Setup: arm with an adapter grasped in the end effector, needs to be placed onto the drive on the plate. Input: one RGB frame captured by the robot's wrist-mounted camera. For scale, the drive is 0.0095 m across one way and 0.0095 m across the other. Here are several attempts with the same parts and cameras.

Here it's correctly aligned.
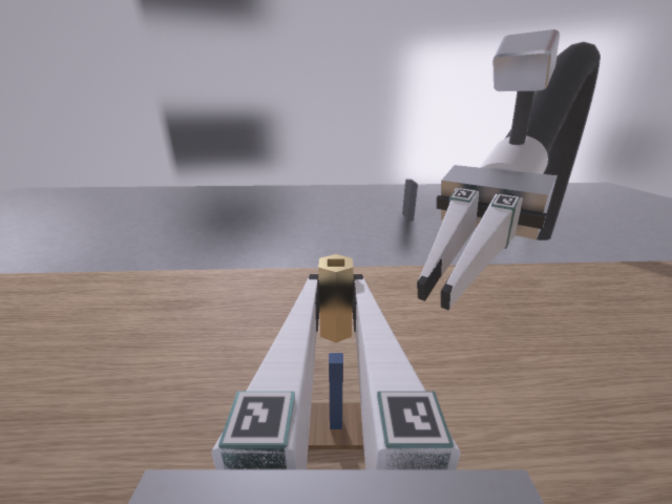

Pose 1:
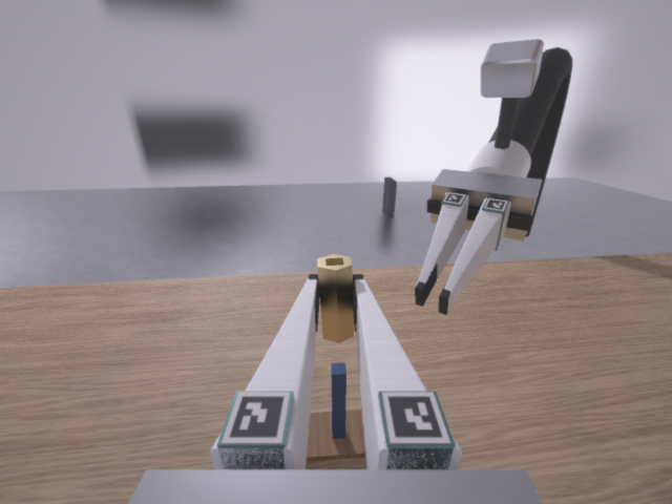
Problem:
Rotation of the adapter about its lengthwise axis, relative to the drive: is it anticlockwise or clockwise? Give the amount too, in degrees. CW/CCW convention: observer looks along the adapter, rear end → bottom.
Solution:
0.8° clockwise

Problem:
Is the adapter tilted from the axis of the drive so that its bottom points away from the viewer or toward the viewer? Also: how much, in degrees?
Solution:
2.6° toward

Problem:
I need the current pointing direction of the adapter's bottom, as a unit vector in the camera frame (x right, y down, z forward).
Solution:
[0.04, 0.92, 0.38]

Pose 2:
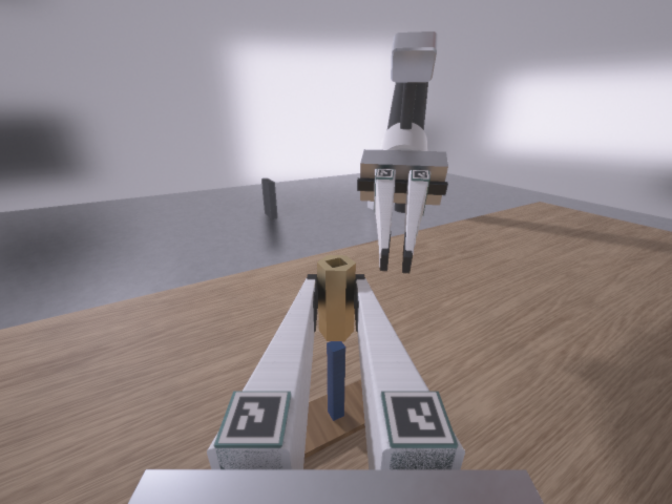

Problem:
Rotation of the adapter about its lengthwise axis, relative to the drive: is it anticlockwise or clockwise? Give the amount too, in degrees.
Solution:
0.0°

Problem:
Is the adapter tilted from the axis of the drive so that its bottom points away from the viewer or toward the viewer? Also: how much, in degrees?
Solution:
0.1° away

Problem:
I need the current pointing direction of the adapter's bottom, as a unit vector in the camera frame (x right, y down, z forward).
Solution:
[0.00, 0.91, 0.42]
